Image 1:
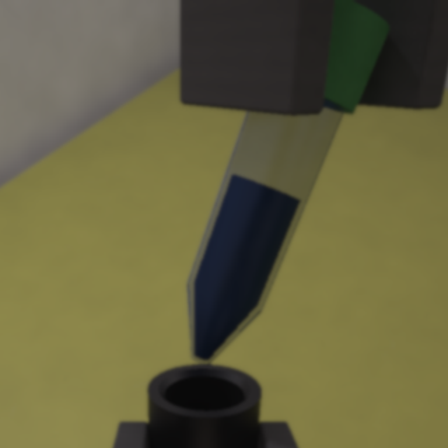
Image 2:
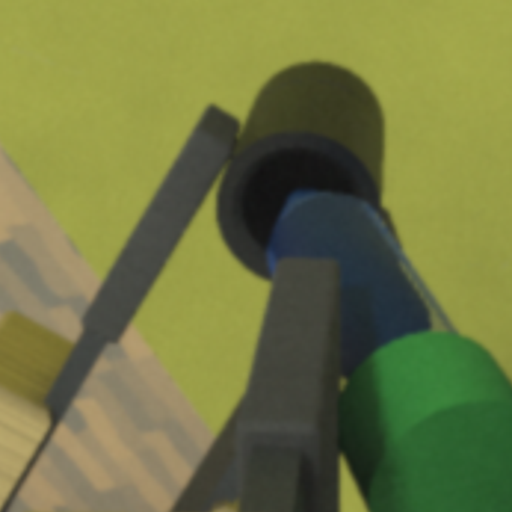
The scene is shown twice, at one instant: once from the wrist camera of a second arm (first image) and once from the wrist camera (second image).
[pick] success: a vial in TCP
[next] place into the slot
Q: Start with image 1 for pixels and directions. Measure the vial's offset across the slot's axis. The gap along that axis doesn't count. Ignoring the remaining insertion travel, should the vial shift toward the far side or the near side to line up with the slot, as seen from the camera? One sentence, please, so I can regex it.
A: It should shift toward the near side.

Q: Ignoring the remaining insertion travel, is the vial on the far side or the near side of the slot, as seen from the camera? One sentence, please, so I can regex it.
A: It is on the far side.

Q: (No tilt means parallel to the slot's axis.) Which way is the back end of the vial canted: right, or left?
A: It's canted right.

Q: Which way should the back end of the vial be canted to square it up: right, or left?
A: It should be canted left.

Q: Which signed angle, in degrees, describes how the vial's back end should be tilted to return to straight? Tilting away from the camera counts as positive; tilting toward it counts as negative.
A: -5°

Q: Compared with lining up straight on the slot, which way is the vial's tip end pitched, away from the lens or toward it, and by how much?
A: Toward the lens, 5°

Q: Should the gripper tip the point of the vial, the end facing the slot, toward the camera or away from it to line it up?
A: Away from it

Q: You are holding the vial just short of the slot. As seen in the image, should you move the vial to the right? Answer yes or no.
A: Yes

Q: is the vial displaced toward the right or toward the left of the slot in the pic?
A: toward the left

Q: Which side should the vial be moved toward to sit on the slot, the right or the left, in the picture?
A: right
